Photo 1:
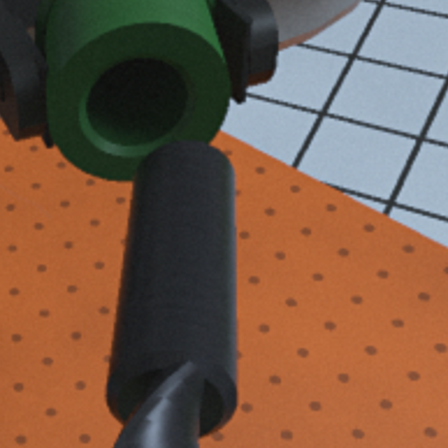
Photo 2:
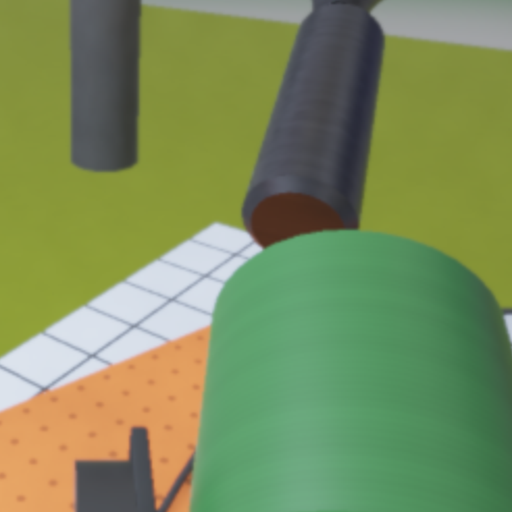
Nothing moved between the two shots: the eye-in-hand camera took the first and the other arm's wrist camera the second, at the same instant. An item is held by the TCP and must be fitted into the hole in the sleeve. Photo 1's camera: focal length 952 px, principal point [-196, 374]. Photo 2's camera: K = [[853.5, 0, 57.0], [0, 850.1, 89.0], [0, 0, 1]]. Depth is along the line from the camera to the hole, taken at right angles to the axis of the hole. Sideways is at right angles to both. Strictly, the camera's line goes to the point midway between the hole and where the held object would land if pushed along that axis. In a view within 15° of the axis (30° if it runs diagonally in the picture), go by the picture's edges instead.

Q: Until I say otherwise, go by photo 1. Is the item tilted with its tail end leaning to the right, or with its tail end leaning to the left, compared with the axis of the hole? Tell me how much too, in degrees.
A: left, 7°

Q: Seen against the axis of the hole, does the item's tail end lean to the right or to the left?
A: left

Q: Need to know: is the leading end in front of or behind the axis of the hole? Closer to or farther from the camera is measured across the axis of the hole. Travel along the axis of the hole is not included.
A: behind

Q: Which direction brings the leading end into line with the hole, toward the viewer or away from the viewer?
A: toward

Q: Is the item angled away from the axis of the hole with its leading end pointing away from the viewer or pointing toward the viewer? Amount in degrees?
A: away, 3°

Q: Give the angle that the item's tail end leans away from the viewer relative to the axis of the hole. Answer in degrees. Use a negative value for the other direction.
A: -3
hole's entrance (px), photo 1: [136, 107]
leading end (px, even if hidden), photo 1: [183, 178]
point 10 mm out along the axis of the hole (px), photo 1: [143, 150]
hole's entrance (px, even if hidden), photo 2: [352, 339]
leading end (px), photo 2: [297, 229]
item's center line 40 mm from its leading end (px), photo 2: [343, 26]
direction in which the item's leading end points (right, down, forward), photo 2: [-0.36, 0.52, -0.78]
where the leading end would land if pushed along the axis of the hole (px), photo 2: [296, 346]
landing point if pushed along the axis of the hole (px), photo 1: [170, 116]

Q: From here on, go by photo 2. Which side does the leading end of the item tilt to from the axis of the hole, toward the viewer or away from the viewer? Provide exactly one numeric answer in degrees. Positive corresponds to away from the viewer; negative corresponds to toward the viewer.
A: 1
